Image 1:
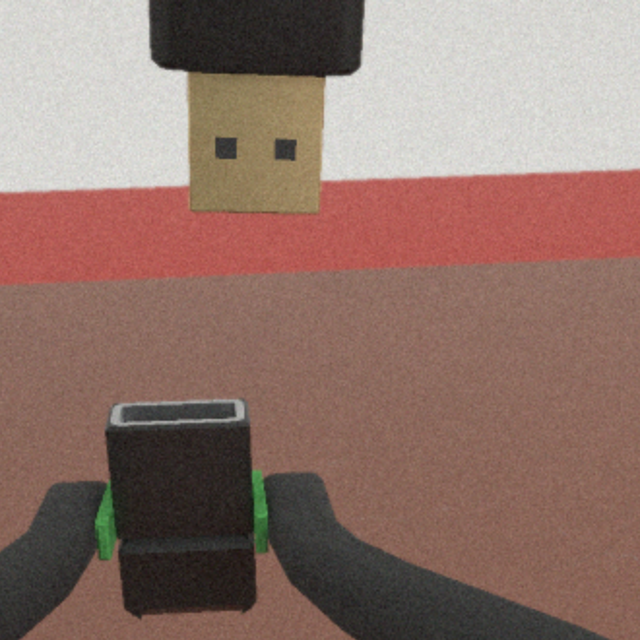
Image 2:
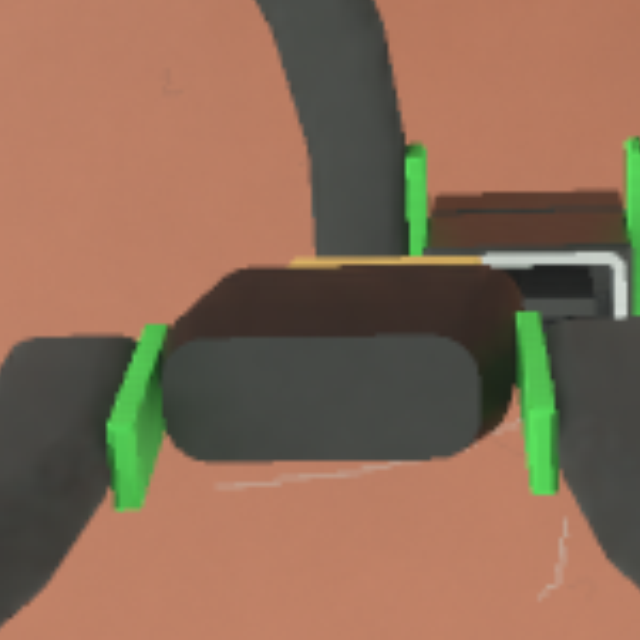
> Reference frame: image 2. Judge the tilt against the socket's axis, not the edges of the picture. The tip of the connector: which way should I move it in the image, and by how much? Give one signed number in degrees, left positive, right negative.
3°
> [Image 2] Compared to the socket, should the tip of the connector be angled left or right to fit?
Left.
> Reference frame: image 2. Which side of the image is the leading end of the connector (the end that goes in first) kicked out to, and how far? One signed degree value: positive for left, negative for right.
-3°
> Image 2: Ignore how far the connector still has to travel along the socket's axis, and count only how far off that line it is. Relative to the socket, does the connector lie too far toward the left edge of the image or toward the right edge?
It lies too far toward the left edge.
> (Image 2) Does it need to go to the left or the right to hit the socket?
right
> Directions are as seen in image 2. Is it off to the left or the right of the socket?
left
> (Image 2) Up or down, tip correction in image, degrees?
Up 3°
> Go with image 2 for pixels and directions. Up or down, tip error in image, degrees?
Down 3°
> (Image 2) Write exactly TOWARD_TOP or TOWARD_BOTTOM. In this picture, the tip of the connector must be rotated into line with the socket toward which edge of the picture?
TOWARD_TOP
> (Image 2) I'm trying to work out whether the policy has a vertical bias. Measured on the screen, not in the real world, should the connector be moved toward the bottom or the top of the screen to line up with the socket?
Bottom
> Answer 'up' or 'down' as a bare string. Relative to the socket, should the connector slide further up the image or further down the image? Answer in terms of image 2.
down
